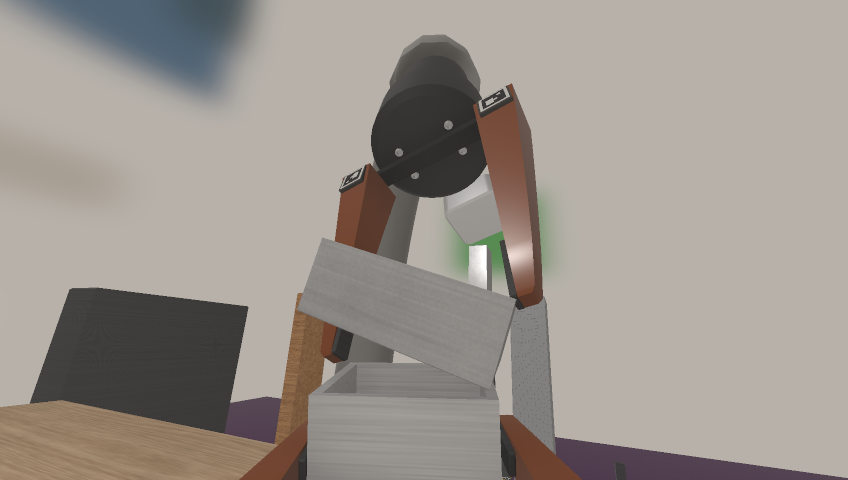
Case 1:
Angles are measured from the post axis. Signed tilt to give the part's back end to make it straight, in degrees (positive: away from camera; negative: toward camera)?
+2°
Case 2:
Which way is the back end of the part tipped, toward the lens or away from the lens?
Toward the lens
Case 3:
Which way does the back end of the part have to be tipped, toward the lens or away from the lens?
Away from the lens
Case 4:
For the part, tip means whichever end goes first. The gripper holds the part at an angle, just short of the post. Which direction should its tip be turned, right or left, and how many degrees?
Right, 18 degrees
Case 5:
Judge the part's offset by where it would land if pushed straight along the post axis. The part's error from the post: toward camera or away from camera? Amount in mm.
Toward camera, 3.6 mm.
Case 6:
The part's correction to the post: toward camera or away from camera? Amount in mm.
Away from camera, 3.6 mm.
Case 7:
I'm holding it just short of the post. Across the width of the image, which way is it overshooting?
To the left.
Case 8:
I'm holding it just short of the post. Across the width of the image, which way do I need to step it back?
To the right.
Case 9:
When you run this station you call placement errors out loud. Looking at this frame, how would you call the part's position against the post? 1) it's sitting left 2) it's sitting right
1
